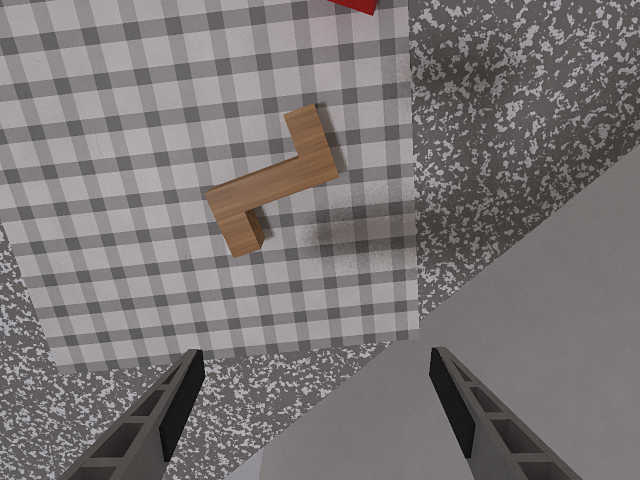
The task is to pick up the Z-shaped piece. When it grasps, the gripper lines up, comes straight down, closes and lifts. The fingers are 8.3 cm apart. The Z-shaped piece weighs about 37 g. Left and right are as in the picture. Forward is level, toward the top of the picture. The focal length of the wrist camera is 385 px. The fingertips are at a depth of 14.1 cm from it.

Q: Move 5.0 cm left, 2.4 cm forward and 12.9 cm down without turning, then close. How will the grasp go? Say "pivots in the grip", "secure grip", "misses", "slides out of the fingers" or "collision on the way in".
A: secure grip
